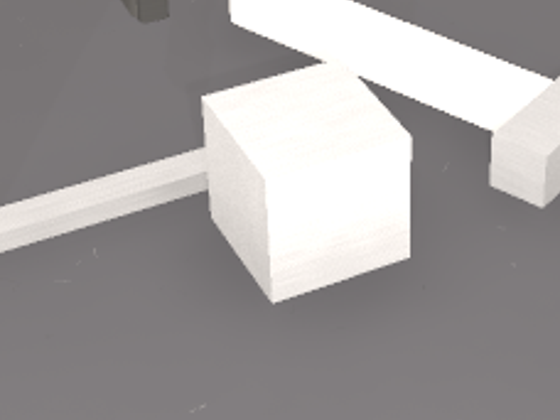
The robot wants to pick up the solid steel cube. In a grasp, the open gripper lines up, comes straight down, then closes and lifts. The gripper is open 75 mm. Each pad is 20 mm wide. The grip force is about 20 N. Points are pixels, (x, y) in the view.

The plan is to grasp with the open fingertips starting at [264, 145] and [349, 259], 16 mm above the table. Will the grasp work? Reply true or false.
true
